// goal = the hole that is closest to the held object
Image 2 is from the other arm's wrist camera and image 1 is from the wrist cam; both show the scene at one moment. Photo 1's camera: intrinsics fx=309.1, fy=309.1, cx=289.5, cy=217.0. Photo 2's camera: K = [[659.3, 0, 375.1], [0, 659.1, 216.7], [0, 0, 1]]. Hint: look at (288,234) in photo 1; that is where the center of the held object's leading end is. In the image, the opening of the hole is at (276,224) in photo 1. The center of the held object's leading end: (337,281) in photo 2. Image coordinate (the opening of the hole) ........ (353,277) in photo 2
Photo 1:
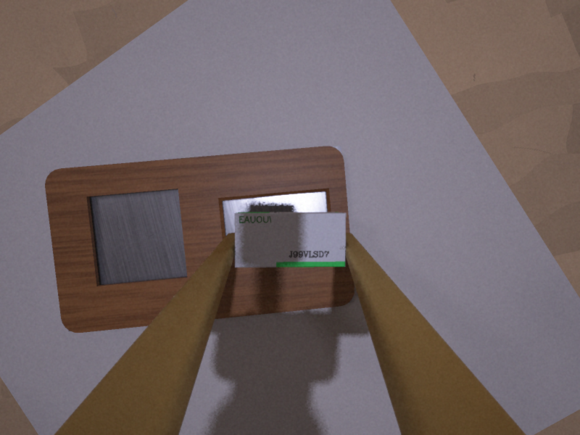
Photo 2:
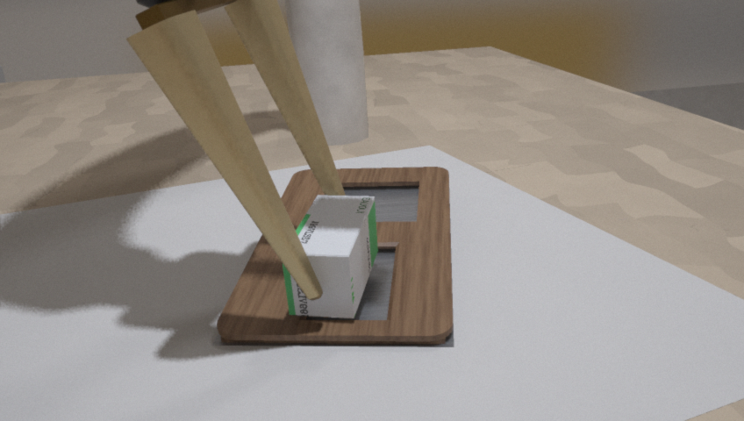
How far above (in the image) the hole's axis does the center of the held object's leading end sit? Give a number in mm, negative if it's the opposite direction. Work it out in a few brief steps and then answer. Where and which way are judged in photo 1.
Leading end at (288,234), hole at (276,224)
Gap along the axis ≈ 2.2 mm
Pushed straight in, it lands at (288,234)
Its miss has a component of 10.1 px down in the image
Scale that way ≈ 1.56 px/mm
Offset = 10.1 / 1.56 = 6.5 mm
Answer: -6.5

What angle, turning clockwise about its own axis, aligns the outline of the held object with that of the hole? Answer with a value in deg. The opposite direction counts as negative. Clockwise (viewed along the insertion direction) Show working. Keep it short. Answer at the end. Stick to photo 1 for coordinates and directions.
Across its leading end, its midline runs from (242,235) to (334,234)
Matched to the hole, that would run from (242,239) to (334,230)
So it's rolled about 5° clockwise
Answer: -5

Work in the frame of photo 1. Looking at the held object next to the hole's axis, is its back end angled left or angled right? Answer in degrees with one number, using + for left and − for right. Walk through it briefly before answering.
Leading end at (288,234)
30 mm back along its center line: (290,240)
If it were straight, that would be at (290,240)
The difference has a component of 0.0 px right
At about 1.86 px/mm, that's 0.0 / 1.86 = 0.0 mm
Its back end leans asin(0.0 / 30) = 0° that way
Answer: 0

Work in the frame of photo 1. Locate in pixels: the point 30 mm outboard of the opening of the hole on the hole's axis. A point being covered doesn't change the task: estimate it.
(276,227)

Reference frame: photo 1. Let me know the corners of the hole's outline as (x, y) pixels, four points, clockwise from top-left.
(221,200), (326,191), (331,247), (227,257)

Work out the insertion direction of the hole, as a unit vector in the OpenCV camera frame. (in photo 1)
[-0.04, -0.04, 1.00]

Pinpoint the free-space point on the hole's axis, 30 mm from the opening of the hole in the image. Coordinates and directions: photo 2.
(349,222)

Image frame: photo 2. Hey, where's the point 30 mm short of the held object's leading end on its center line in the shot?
(331,225)

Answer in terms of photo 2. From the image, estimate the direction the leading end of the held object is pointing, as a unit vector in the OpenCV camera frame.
[0.06, 0.90, 0.44]

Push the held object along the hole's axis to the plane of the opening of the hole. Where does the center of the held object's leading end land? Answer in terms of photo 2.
(337,285)

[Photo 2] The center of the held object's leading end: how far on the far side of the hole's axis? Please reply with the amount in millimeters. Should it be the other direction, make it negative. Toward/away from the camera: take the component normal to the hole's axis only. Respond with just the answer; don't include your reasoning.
-5.6

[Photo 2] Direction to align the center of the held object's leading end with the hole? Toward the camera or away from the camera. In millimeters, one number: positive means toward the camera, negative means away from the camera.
-5.6
